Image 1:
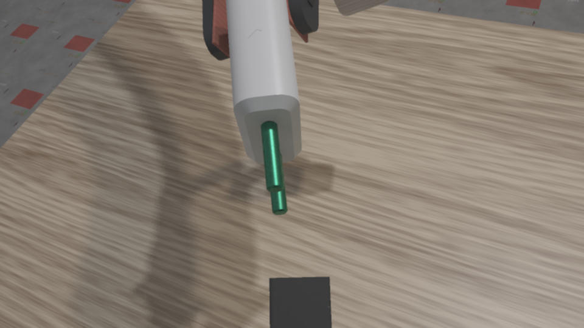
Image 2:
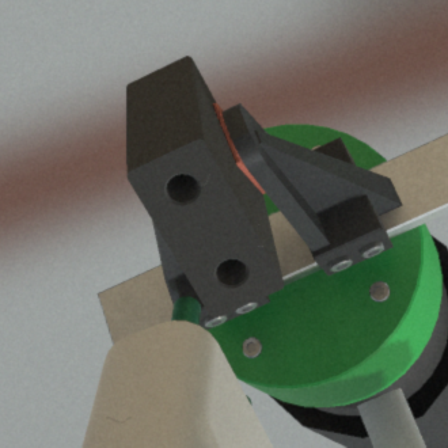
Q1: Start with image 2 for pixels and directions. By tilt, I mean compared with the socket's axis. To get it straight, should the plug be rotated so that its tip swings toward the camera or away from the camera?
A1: Toward the camera
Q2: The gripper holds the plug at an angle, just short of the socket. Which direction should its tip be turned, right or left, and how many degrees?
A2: Left, 7.1 degrees
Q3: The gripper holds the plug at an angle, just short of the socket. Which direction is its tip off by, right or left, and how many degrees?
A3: Right, 7.1 degrees
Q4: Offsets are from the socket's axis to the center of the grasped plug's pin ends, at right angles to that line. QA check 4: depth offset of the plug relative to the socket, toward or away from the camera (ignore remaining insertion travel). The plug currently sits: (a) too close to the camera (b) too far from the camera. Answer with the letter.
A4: b
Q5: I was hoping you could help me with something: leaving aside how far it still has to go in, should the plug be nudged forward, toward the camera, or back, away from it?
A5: forward
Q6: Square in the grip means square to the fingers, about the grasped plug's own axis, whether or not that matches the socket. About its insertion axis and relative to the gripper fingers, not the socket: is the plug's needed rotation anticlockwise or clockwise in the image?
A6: clockwise
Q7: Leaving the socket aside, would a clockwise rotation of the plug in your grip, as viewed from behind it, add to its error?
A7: No
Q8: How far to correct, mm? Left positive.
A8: -1.6 mm
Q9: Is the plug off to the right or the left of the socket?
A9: It's off to the left.
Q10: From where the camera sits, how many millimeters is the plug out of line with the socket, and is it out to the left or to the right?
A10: 1.6 mm, to the left
